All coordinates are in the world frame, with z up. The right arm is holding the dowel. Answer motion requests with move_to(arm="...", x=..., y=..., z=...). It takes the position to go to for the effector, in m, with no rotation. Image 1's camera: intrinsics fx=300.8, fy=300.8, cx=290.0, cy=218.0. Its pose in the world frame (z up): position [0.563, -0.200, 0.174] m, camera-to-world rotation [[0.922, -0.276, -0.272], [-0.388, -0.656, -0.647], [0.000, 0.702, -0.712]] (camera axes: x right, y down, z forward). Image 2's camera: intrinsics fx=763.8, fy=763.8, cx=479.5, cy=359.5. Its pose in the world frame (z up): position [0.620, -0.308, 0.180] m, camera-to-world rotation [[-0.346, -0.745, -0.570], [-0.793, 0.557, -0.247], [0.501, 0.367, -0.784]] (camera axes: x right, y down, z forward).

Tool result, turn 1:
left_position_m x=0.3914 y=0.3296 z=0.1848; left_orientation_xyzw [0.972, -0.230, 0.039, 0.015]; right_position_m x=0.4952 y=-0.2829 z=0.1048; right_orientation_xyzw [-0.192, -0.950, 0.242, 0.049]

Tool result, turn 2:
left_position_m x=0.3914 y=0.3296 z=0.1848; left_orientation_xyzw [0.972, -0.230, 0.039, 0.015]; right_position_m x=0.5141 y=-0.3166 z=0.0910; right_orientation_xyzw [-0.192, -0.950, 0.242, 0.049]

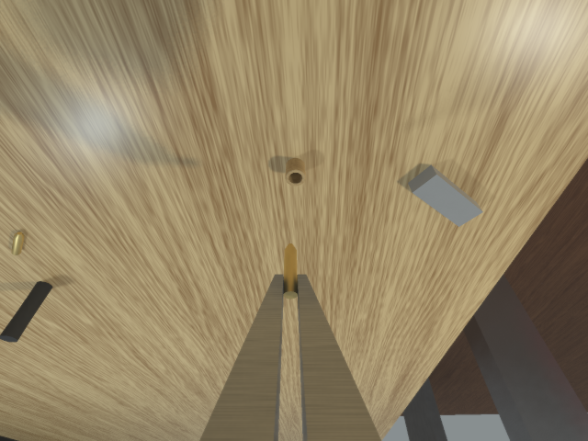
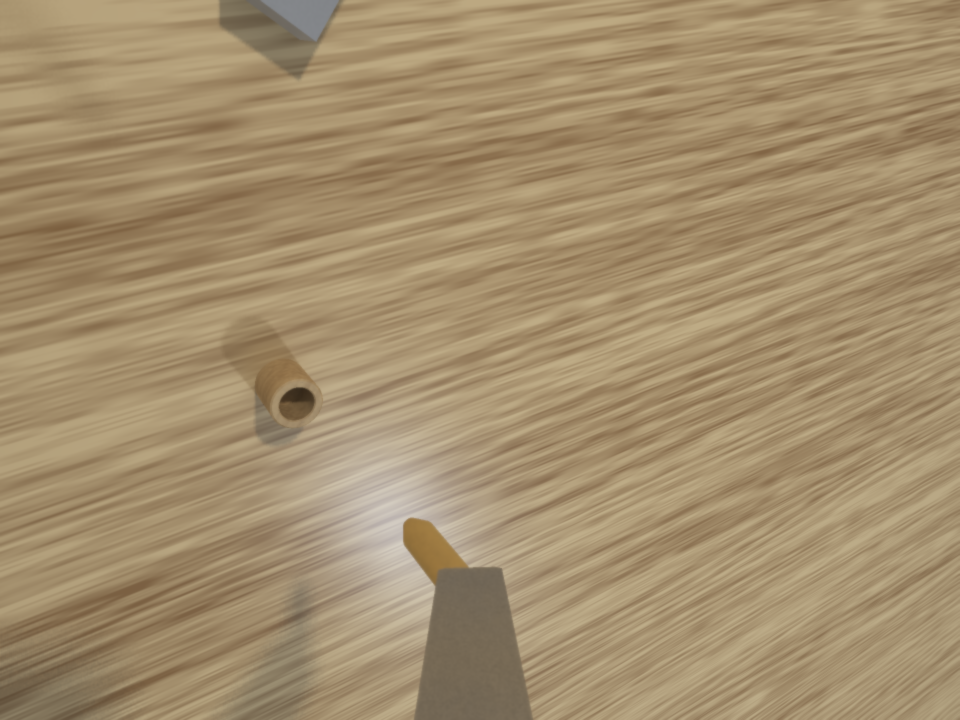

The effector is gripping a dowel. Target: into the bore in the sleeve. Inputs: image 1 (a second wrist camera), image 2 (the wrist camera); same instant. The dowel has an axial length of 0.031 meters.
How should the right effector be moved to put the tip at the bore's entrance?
move_to(arm="right", x=0.5192, y=-0.3130, z=0.0377)
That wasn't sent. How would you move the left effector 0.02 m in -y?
move_to(arm="left", x=0.3914, y=0.3096, z=0.1848)
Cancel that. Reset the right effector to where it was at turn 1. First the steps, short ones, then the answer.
Now at x=0.5141 y=-0.3166 z=0.0910
Move by x=-0.0189 y=0.0337 z=0.0138
x: 0.5141 - 0.0189 = 0.4952
y: -0.3166 + 0.0337 = -0.2829
z: 0.0910 + 0.0138 = 0.1048
Answer: move_to(arm="right", x=0.4952, y=-0.2829, z=0.1048)
